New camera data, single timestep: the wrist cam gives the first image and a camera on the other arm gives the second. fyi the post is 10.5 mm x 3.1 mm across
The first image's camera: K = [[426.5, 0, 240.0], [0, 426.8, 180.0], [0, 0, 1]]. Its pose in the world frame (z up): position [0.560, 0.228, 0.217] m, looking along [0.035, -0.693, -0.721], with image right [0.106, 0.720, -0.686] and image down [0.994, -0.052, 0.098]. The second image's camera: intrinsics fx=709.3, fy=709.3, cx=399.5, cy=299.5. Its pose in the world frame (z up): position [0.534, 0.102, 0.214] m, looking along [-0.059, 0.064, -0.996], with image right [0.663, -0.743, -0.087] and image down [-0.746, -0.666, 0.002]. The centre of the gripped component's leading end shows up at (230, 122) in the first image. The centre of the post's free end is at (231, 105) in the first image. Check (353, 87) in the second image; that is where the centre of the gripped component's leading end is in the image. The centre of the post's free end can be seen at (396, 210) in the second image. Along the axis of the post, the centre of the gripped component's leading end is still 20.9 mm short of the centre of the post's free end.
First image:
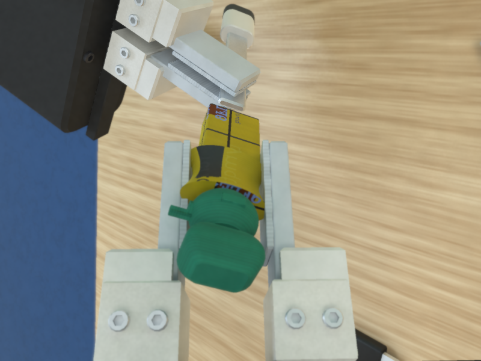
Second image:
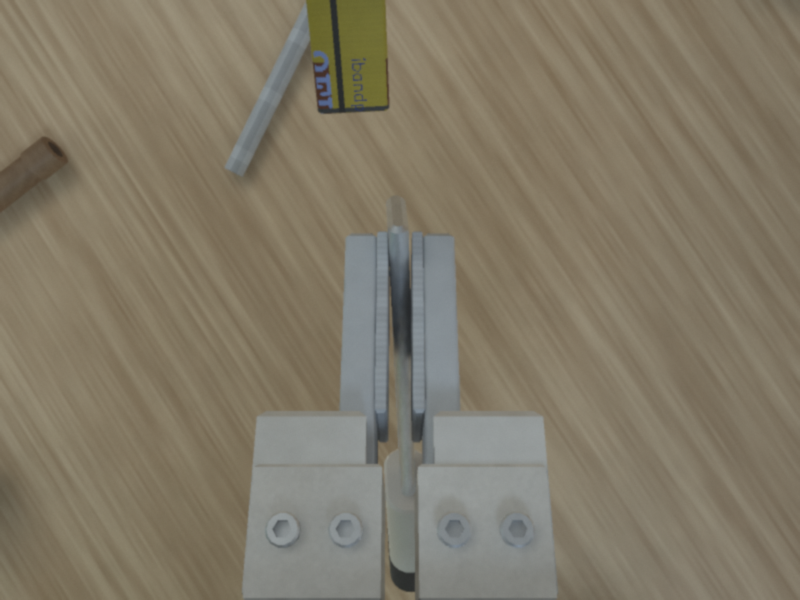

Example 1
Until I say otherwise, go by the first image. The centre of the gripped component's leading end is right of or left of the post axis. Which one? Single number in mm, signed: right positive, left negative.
0.0

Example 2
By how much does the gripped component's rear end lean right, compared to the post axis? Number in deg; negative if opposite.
0

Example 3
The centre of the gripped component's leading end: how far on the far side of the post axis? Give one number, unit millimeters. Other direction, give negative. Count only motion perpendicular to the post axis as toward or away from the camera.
-5.5

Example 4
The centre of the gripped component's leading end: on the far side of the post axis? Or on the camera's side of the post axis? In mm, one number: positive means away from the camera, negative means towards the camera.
-5.5

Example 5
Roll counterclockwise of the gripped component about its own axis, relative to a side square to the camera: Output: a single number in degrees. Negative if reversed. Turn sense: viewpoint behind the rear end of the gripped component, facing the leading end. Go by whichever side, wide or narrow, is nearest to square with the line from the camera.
-16

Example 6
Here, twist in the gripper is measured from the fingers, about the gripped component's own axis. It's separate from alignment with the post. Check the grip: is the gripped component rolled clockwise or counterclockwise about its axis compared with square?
clockwise

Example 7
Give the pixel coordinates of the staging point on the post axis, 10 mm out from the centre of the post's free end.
(230, 119)

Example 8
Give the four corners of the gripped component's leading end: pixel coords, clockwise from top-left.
(210, 102), (259, 118), (249, 141), (201, 125)

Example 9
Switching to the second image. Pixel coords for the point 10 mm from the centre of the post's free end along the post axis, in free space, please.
(394, 152)

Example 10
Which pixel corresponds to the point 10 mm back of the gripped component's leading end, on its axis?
(347, 10)

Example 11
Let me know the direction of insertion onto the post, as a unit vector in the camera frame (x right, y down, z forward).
[0.03, 0.77, 0.64]

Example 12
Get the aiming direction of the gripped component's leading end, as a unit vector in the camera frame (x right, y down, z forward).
[0.03, 0.77, 0.64]

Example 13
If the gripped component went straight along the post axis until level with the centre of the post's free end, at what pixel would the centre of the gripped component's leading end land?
(363, 217)

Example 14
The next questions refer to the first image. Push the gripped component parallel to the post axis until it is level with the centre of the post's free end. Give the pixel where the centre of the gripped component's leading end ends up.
(232, 92)
